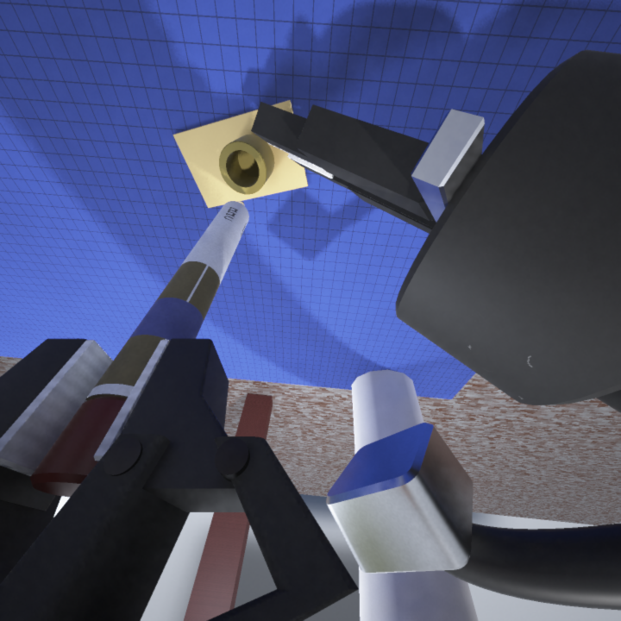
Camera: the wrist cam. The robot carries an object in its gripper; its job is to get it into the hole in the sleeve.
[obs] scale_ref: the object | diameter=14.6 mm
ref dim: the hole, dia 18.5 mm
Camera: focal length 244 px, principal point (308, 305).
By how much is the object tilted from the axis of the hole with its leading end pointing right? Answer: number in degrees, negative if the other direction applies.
-4
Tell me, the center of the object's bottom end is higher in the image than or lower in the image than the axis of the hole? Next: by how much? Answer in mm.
lower, 17.7 mm
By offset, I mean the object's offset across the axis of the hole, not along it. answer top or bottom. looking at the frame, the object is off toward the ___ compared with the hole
bottom
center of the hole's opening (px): (242, 169)
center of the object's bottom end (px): (242, 202)
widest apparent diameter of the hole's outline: 39 px
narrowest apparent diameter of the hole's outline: 31 px
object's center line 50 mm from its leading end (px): (220, 241)
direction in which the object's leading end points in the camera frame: [0.00, -0.67, 0.74]
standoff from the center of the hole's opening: 0.2 mm
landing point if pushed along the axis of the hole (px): (242, 202)
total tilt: 4 degrees
